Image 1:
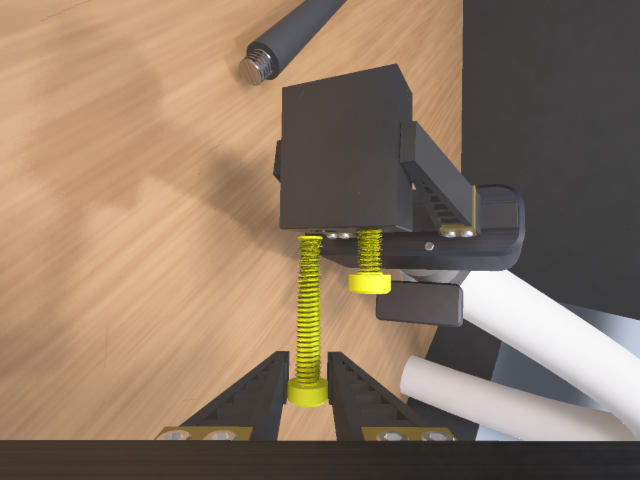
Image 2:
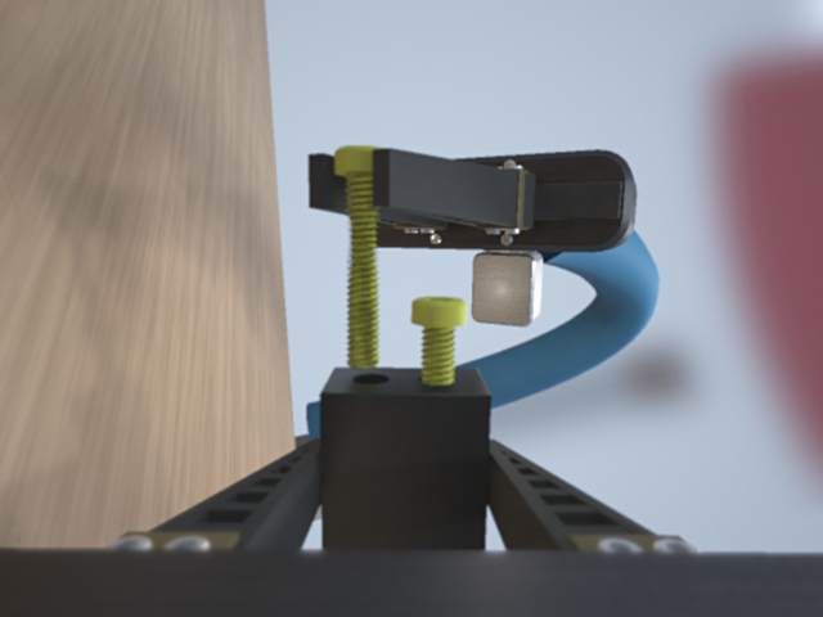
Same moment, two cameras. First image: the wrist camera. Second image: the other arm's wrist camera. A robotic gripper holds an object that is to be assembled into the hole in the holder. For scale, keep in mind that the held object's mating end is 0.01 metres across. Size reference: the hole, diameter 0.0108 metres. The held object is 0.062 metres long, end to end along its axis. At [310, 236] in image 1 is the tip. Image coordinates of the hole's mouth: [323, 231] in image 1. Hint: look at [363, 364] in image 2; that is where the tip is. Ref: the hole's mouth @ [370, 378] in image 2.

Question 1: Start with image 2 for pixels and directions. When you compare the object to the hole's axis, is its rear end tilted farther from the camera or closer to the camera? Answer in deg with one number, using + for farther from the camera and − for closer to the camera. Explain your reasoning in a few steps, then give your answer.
If it were straight, the object would be seen about 75° from end-on
It's seen about 75° from end-on
Its rear end leans 75 - 75 = 0°
=> 0
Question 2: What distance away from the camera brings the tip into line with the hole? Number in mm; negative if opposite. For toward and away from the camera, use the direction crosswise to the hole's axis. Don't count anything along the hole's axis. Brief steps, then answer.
Image 2: tip at [363, 364], hole at [370, 378]
Image 1: tip at [310, 236], hole at [323, 231]
Let g be the gap along the axis, d the offset away from image 2's camera, and s the offset to the right in image 2
s ≈ -2.3 mm
In image 2 it looks 4.3 mm out along the axis: 0.96 g + 0.29 d = 4.3
In image 1 it looks -5.2 mm across the axis (right is positive): -0.49 d + 0.87 s = -5.2
Solving: g = 2.5 mm, d = 6.5 mm
=> -6.5
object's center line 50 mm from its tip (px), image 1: [308, 368]
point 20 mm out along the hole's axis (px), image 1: [323, 281]
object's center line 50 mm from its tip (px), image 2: [362, 192]
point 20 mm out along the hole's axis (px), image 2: [370, 309]
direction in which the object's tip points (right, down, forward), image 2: [-0.01, 0.99, 0.15]
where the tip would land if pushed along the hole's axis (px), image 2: [363, 372]
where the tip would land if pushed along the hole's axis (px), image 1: [310, 230]
